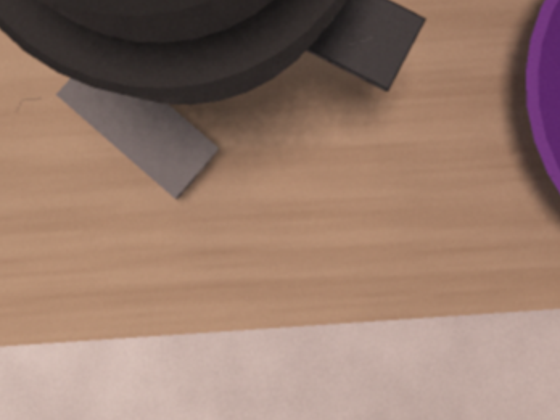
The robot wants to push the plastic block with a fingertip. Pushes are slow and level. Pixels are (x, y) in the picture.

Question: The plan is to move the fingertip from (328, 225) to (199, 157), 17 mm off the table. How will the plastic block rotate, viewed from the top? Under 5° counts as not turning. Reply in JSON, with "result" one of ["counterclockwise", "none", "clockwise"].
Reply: {"result": "none"}
